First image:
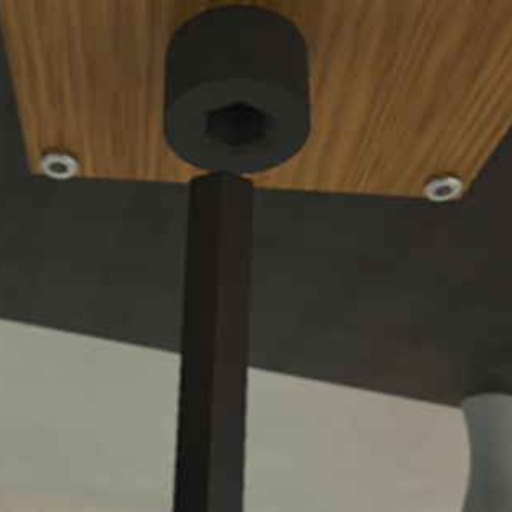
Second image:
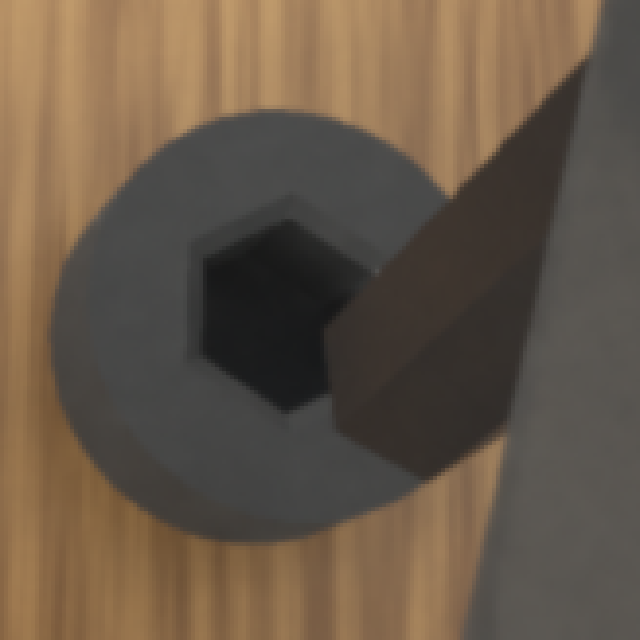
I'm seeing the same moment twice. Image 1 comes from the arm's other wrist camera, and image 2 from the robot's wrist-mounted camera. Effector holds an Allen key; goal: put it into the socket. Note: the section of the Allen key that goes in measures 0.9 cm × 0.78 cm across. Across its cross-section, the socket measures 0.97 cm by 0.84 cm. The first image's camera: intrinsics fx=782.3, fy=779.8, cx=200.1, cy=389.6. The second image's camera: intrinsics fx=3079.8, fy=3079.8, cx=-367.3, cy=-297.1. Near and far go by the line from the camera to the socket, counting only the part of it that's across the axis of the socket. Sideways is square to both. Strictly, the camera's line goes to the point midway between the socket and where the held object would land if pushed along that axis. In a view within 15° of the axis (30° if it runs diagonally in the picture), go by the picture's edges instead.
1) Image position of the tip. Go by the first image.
[221, 185]
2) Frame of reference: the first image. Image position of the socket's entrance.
[236, 130]
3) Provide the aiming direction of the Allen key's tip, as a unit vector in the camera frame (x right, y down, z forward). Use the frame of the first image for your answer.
[0.04, -0.97, 0.23]
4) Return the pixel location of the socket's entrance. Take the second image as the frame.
[291, 311]
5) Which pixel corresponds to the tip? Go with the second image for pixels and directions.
[411, 384]
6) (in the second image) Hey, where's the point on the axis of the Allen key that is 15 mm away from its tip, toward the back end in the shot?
[519, 288]
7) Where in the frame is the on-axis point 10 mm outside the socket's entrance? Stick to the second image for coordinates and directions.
[342, 276]
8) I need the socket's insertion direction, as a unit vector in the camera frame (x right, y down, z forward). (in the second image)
[-0.03, 0.35, 0.94]
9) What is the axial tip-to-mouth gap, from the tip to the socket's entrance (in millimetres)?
12.4 mm
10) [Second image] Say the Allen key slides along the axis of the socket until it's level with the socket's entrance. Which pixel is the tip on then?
[343, 419]
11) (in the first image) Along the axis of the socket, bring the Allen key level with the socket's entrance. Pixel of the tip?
[221, 104]
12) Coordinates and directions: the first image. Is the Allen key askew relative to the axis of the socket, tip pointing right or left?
Right
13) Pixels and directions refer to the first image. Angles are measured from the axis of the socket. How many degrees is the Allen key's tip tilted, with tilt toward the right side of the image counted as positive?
2°
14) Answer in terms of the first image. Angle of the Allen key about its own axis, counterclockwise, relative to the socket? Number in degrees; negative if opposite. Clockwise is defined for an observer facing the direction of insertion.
5
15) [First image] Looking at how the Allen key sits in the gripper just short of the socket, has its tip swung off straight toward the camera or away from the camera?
Its tip has swung 7° toward the camera.
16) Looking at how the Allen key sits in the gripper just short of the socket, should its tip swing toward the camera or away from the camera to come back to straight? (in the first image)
Its tip should swing 7° away from the camera.
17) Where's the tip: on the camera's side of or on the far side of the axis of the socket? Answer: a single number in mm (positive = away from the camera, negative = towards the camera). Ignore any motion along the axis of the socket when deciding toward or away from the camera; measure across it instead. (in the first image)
-5.3
